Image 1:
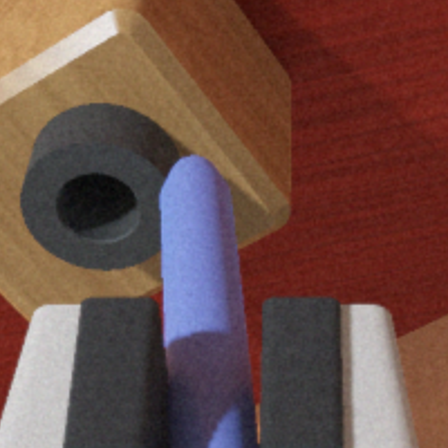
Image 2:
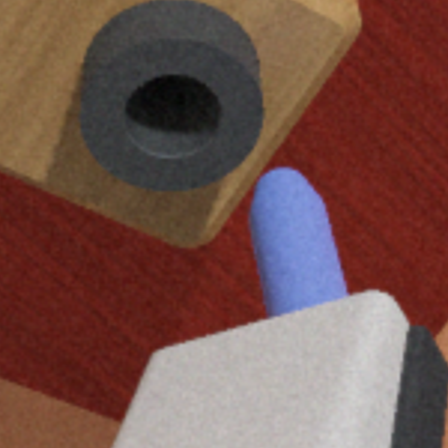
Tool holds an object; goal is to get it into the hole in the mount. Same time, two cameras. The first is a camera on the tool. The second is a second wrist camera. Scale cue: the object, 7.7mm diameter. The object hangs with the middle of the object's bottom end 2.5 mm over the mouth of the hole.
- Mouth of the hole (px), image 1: (98,208)
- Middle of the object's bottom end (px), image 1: (194,176)
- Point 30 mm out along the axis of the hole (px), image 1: (62,384)
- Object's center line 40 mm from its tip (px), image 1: (211,414)
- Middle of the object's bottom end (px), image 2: (280,189)
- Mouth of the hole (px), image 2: (172,116)
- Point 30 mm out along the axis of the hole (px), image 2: (176,297)
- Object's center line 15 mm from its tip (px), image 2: (302,284)
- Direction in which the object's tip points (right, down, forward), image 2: [-0.30, -0.52, 0.80]
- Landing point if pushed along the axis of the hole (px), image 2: (279,175)
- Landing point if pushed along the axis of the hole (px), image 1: (195,164)

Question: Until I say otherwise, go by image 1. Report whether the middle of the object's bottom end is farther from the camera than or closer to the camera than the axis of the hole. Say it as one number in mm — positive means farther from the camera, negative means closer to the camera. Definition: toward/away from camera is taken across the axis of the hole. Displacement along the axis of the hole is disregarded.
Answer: -8

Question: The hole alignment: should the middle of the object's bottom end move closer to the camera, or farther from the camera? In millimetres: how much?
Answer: Farther, 8 mm

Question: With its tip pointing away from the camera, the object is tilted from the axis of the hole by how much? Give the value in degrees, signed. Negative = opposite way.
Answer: 3.3

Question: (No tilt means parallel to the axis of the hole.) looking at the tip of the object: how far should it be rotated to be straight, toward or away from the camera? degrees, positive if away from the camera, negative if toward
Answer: -3.3°

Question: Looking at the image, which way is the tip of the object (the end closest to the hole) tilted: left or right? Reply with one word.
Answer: left

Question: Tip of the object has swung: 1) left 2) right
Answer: 1

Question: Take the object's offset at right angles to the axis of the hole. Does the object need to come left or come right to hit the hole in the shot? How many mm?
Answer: Left, 10 mm

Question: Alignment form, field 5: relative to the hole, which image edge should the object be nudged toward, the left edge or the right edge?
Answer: Left edge

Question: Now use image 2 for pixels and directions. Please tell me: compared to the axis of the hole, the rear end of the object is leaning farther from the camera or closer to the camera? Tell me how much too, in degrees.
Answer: Farther, 4.5°

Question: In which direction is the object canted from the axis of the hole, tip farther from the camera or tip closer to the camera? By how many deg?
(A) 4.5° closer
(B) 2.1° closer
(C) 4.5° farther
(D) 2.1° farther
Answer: A
